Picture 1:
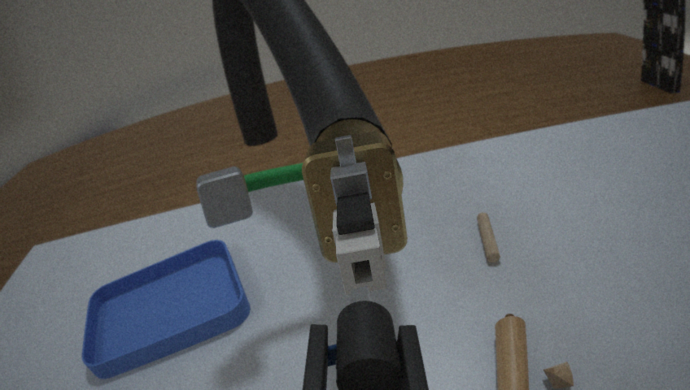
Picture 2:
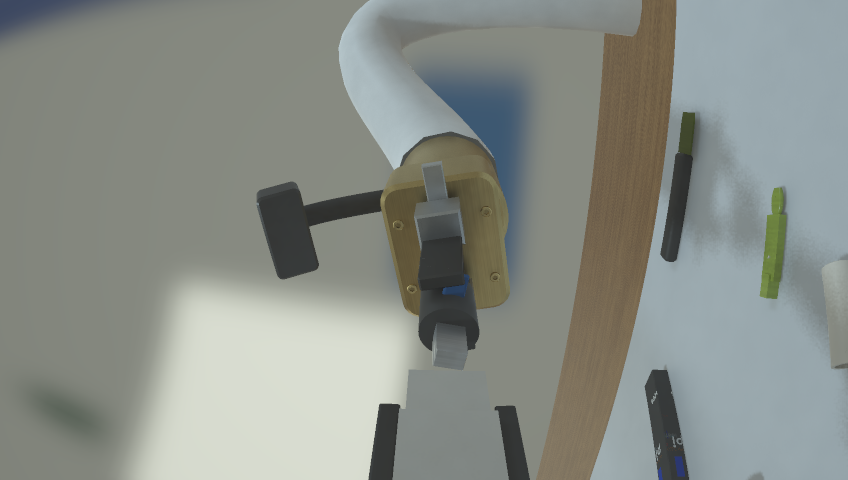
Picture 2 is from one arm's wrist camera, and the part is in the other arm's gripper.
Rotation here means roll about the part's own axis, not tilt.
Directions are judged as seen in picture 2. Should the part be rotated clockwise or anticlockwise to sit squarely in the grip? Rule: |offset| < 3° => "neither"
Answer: anticlockwise

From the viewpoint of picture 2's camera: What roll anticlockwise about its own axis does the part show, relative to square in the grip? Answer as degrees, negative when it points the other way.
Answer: -21.0

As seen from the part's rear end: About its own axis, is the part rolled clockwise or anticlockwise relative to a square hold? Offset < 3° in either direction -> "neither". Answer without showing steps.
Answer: anticlockwise
